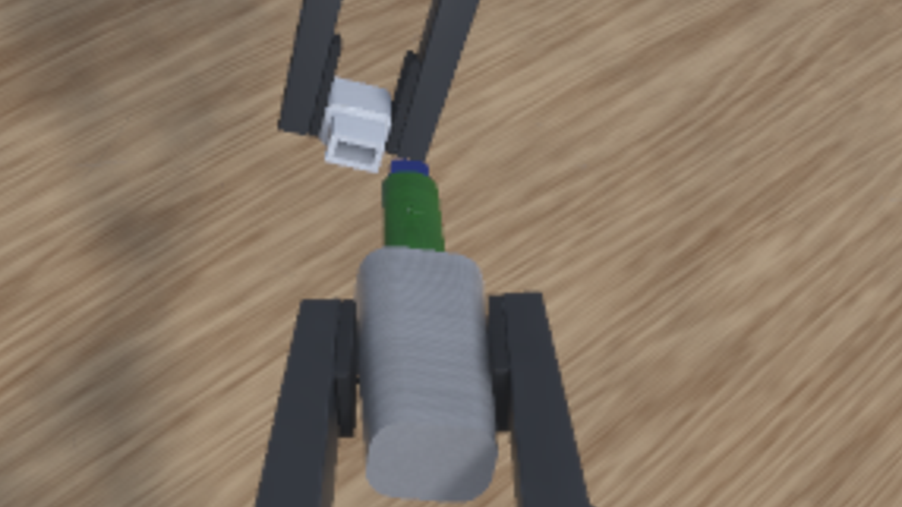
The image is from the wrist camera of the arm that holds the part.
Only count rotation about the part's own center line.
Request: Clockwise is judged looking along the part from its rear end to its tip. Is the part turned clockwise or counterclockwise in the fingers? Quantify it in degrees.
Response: 11° clockwise
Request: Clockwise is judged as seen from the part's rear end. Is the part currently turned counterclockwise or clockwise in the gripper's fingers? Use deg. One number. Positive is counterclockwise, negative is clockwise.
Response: -11
